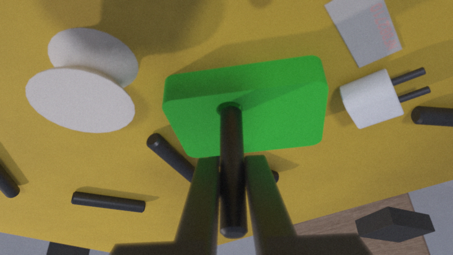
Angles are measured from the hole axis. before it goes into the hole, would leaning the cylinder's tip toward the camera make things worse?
no

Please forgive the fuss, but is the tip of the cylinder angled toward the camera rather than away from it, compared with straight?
No

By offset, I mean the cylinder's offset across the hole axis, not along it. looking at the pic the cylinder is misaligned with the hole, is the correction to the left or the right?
to the left
